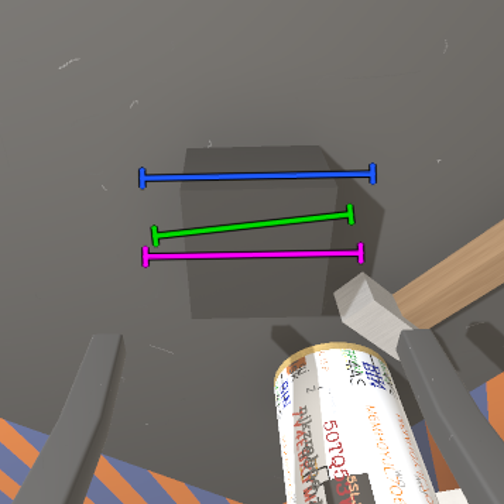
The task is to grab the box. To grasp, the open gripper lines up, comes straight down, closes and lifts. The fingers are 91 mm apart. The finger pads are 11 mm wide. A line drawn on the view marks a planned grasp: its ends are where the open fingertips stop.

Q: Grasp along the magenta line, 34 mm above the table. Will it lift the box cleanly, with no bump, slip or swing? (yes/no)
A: yes
